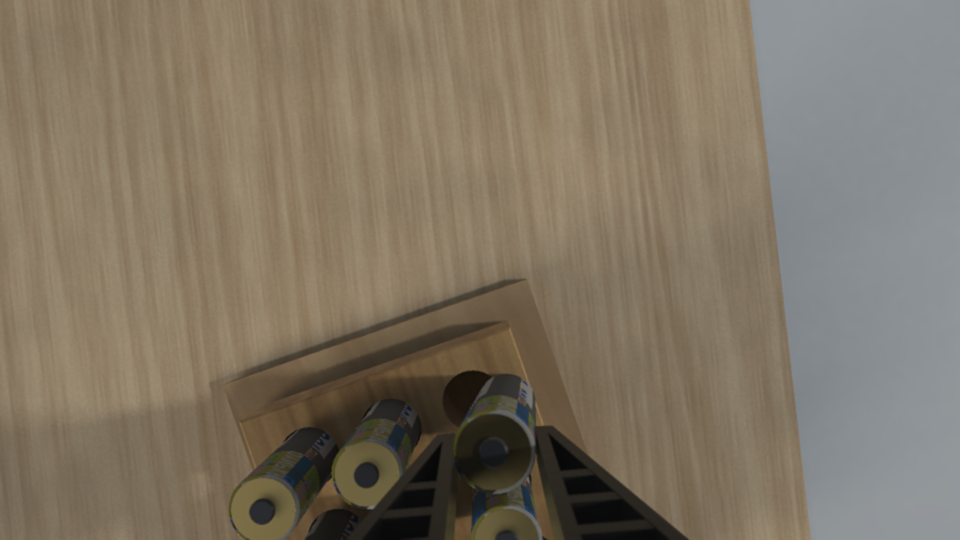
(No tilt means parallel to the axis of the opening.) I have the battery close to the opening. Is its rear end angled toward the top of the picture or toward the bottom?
Top
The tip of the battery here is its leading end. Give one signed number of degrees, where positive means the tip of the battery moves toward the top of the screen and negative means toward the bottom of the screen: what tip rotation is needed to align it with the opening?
3
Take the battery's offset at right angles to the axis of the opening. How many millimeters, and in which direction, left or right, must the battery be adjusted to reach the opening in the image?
8.6 mm, left
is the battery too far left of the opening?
no
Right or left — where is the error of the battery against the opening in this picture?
Right
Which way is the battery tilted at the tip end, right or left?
Right
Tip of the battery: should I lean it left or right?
Left.
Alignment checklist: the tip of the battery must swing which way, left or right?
left
